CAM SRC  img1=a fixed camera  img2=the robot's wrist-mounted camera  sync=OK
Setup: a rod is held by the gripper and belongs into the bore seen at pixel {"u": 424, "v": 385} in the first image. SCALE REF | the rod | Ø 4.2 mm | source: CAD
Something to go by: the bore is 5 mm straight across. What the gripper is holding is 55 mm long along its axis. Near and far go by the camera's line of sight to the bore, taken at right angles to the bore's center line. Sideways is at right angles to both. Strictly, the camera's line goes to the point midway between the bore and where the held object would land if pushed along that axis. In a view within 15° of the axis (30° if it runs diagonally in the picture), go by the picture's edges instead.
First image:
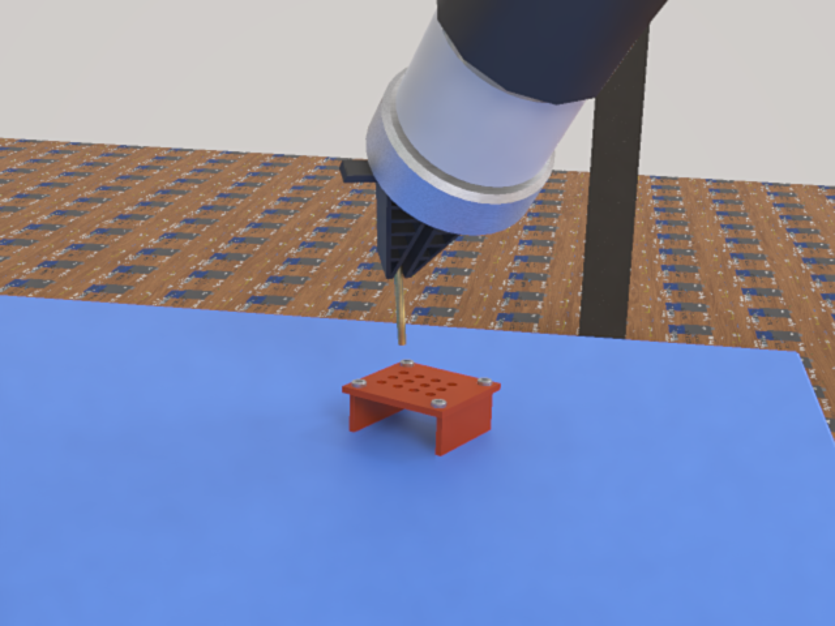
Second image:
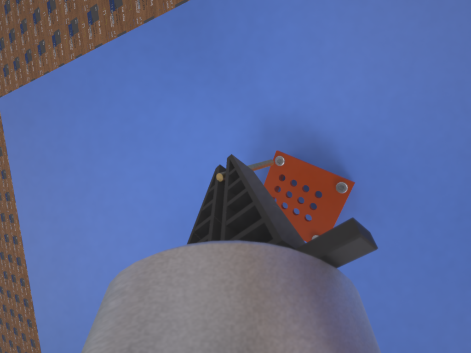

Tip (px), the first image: (402, 344)
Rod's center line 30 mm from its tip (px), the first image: (398, 284)
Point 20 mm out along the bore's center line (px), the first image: (426, 343)
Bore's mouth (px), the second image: (300, 200)
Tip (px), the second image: (271, 162)
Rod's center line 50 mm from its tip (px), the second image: (225, 175)
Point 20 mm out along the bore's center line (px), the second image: (290, 207)
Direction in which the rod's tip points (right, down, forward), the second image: [0.58, -0.18, 0.80]
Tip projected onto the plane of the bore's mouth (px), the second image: (277, 161)
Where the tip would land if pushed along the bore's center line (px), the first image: (401, 364)
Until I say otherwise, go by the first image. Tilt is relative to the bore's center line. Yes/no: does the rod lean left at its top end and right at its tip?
yes
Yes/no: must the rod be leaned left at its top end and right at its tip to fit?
no
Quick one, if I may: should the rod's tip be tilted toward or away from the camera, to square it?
Toward
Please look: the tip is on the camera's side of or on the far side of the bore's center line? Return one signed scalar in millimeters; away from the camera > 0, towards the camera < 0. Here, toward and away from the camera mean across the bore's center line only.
+29.3
